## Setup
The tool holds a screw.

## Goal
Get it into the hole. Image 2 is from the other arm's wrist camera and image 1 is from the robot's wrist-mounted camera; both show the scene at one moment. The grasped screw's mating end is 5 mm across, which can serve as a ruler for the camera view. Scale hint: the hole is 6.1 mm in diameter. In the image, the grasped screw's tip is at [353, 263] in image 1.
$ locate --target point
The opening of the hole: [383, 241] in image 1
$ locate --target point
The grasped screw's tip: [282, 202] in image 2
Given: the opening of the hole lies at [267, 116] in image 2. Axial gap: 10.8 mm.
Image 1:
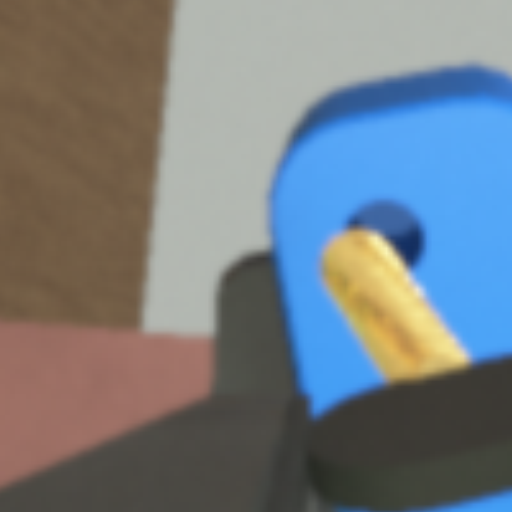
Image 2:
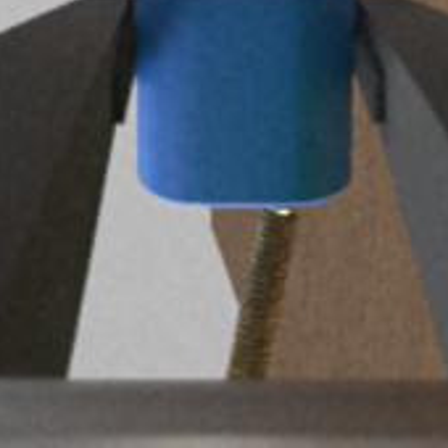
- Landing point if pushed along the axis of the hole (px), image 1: [358, 236]
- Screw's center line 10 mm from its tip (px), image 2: [265, 285]
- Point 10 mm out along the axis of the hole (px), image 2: [267, 198]
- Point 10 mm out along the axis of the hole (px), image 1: [380, 266]

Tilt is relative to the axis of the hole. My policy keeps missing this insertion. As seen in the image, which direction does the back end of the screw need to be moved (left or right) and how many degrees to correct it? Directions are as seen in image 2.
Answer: Right, 11 degrees

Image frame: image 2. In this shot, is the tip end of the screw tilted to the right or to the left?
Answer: It's tilted to the right.

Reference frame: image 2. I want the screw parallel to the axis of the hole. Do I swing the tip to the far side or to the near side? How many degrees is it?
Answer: 9° to the near side

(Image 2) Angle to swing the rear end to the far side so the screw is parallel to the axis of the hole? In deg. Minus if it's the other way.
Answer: 9
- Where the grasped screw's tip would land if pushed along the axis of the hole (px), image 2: [282, 114]

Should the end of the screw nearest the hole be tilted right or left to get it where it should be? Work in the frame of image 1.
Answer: right

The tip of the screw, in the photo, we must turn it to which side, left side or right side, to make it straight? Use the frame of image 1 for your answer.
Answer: right

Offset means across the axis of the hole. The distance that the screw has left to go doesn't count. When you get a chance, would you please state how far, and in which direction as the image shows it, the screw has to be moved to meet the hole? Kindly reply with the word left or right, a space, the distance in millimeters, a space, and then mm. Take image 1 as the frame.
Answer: right 1.9 mm

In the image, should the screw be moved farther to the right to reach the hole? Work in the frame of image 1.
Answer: Yes
